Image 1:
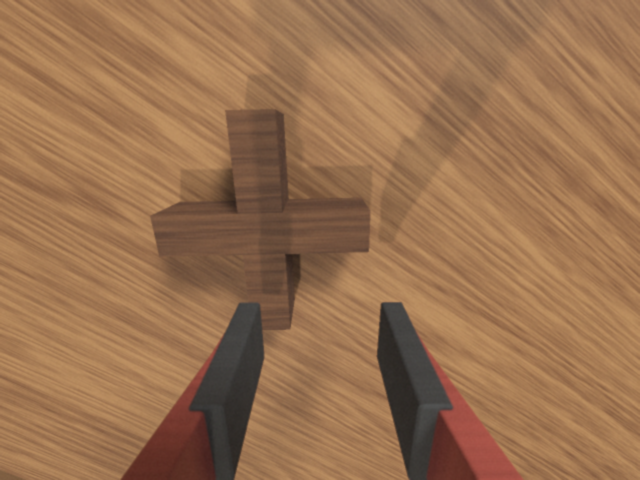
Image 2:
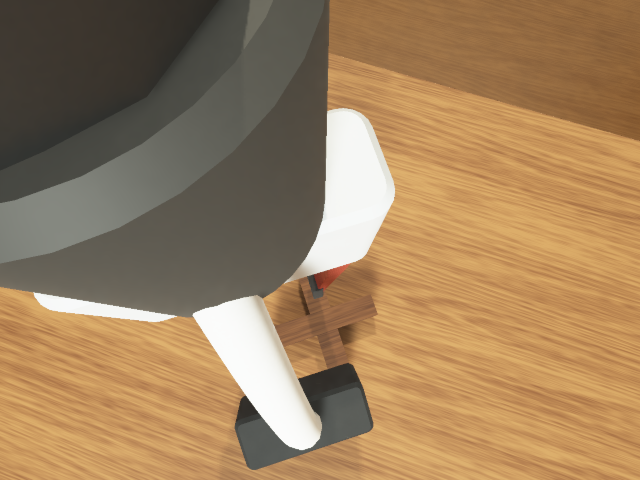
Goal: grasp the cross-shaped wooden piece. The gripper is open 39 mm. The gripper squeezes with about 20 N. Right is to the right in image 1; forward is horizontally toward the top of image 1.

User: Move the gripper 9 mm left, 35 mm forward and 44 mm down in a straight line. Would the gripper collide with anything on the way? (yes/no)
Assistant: yes
